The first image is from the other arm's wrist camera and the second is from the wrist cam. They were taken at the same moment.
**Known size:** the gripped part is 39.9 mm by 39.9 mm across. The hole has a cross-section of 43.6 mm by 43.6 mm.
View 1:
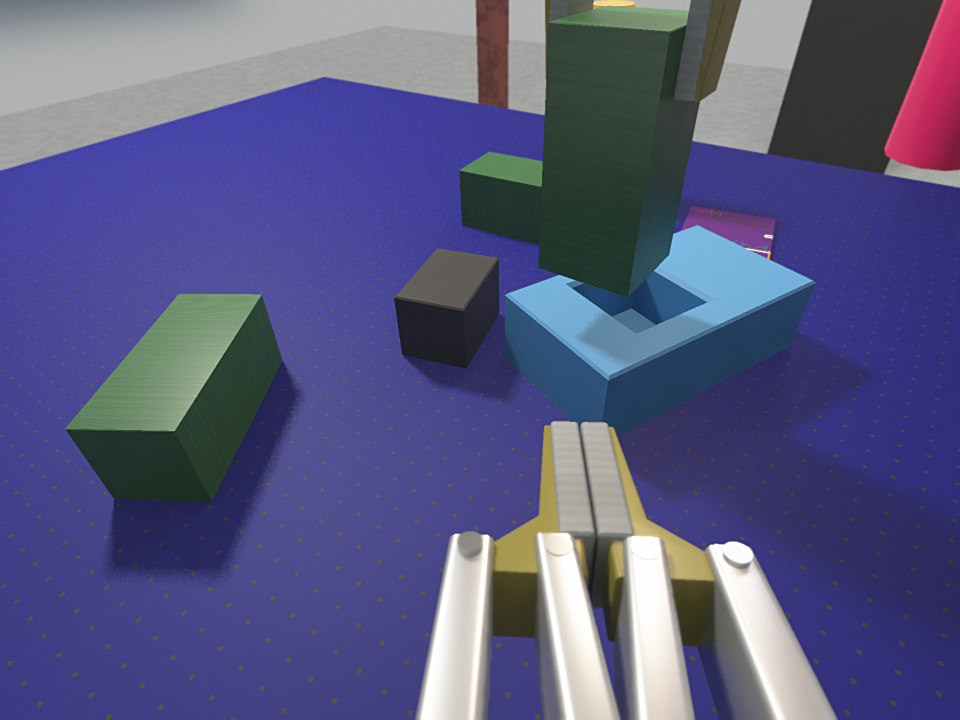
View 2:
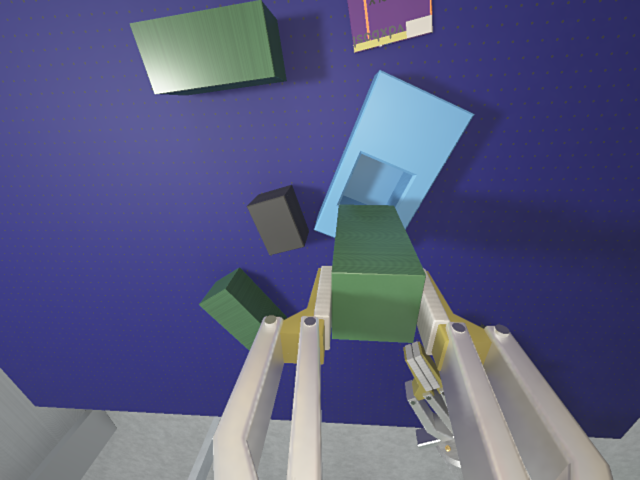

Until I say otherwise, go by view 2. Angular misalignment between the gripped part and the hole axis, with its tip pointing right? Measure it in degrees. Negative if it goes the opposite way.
0

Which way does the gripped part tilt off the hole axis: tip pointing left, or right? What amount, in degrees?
0°

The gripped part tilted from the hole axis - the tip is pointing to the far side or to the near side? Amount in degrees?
0°

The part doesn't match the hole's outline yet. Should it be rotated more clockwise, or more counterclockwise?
It should be rotated more clockwise.

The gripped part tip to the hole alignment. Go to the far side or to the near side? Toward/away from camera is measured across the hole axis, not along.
Near side

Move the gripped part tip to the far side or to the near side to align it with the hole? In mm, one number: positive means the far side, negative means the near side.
-20.3

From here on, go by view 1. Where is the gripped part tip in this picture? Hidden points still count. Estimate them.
(604, 262)

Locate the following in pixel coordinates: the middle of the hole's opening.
(638, 291)

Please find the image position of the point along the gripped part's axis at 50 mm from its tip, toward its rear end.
(619, 139)

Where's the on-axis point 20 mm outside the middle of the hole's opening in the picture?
(645, 252)

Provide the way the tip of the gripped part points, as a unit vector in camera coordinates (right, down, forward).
[0.03, 0.78, 0.62]

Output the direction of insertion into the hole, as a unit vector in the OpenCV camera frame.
[0.03, 0.77, 0.63]

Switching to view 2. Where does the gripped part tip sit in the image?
(364, 229)

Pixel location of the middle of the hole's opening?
(375, 191)

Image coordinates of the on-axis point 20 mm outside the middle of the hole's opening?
(377, 199)

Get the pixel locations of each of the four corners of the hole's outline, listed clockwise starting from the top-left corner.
(361, 154), (413, 176), (386, 223), (339, 204)

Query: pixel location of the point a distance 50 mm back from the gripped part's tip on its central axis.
(369, 265)

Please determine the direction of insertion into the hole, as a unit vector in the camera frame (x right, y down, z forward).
[0.07, -0.46, 0.89]

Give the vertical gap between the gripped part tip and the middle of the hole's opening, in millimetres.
23.6 mm

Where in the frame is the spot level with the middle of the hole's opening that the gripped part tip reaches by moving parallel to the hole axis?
(362, 217)

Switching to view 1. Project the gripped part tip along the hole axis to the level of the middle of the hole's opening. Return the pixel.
(598, 309)
